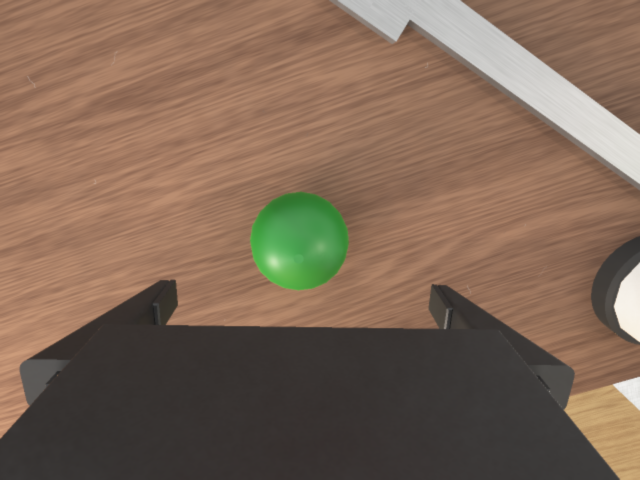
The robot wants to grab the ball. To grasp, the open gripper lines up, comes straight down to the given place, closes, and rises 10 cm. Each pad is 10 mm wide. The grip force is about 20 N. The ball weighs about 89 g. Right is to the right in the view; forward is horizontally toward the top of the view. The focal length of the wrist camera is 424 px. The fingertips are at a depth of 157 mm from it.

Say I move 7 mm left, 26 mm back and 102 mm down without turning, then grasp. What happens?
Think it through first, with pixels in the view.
Open fingertips: (218, 257) and (369, 260)
Their height above the table: 59 mm
Way in: clear.
The fingers overlap it by 6 mm from their tips.
They meet a corner or a slope.
That's too steep for friction to hold.
Answer: It slips out of the fingers as they lift.

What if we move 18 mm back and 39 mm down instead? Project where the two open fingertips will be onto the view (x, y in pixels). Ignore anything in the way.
(206, 290) and (404, 294)

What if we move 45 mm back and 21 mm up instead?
(173, 434) and (434, 435)

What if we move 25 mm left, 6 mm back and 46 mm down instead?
(154, 261) and (351, 264)

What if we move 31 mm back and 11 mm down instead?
(193, 347) and (416, 350)

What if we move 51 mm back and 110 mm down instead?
(235, 289) and (377, 291)

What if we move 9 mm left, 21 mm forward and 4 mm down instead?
(150, 235) and (407, 240)

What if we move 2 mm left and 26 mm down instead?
(190, 265) and (407, 269)

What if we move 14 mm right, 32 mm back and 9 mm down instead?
(226, 353) and (450, 356)
